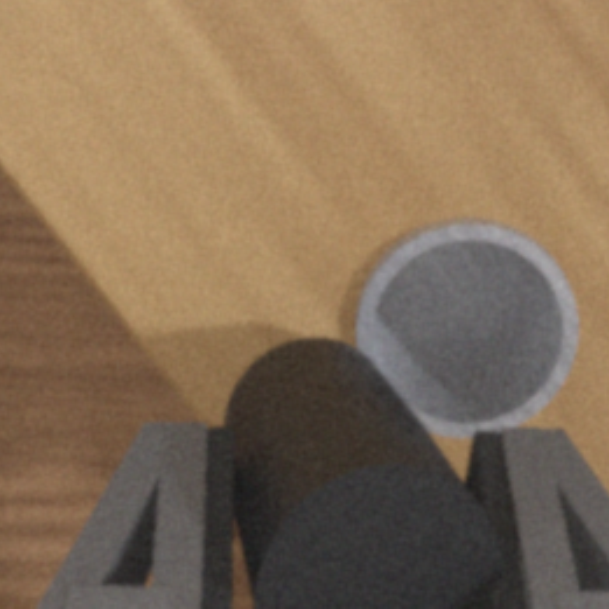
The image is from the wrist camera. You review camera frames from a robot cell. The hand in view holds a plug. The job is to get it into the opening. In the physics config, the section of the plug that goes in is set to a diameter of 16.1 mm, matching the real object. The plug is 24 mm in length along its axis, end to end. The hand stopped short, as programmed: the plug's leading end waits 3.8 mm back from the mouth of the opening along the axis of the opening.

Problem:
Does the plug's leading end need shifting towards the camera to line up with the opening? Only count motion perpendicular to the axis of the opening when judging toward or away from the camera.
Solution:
Yes
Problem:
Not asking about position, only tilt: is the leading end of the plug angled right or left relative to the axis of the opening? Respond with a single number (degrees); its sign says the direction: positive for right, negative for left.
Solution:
-10
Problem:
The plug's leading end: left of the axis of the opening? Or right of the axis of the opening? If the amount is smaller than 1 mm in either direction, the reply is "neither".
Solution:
Left
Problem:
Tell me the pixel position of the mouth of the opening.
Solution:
(468, 332)
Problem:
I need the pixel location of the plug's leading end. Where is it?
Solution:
(308, 421)
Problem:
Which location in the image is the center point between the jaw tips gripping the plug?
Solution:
(350, 458)
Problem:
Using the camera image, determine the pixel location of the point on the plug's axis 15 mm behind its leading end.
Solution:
(350, 519)
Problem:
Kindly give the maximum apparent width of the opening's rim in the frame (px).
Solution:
191
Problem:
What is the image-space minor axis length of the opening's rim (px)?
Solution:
181
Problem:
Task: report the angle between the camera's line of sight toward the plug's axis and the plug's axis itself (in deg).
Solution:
29
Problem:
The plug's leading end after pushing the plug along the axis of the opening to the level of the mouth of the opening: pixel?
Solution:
(306, 397)
